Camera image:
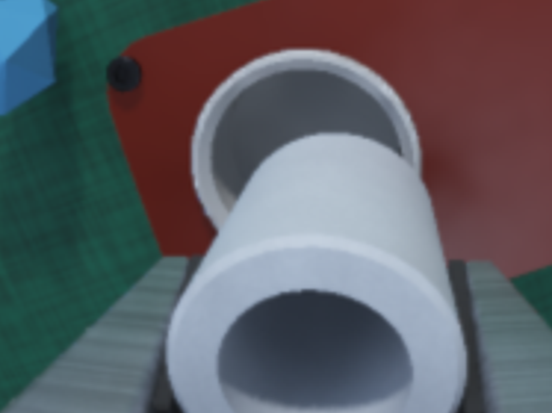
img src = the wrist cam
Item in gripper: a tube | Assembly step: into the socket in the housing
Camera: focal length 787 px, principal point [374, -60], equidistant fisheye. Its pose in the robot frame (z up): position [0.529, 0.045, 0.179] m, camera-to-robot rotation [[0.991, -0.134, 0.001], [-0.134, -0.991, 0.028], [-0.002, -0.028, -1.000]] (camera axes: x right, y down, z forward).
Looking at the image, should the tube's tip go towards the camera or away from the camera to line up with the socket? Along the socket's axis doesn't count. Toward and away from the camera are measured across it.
Towards
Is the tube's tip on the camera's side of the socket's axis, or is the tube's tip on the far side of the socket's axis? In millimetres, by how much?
Far side, 9.2 mm
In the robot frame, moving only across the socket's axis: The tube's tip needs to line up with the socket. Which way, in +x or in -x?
-x
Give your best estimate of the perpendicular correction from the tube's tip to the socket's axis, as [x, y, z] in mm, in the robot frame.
[-4.2, 11.5, 0.0]
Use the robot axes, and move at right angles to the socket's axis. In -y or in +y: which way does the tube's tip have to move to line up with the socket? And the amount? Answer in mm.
+y, 11.5 mm
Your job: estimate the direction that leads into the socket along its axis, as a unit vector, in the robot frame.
[0.00, 0.00, -1.00]
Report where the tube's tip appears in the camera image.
[335, 227]
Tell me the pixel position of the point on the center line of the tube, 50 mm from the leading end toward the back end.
[316, 359]
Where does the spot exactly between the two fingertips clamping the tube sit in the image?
[327, 286]
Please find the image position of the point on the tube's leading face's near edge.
[358, 136]
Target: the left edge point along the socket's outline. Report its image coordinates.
[210, 142]
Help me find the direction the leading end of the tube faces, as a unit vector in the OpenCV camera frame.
[0.00, 0.03, 1.00]
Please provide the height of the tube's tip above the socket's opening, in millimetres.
2.5 mm
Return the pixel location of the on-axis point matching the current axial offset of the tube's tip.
[303, 170]
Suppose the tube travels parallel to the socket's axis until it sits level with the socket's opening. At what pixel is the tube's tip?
[336, 223]
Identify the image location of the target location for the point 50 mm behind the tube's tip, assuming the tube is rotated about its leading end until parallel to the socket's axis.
[315, 359]
